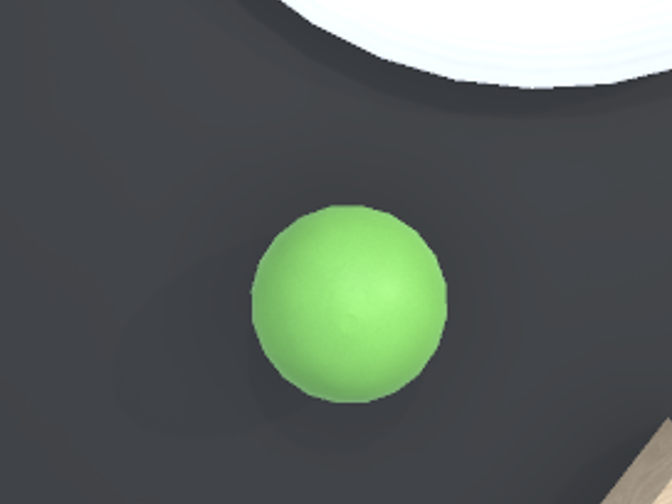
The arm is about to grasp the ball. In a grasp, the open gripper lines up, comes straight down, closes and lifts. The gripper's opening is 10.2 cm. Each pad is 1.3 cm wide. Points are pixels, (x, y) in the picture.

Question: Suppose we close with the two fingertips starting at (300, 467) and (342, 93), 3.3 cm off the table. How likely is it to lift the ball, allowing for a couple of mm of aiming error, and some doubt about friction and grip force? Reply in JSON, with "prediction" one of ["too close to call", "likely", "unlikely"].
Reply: {"prediction": "likely"}
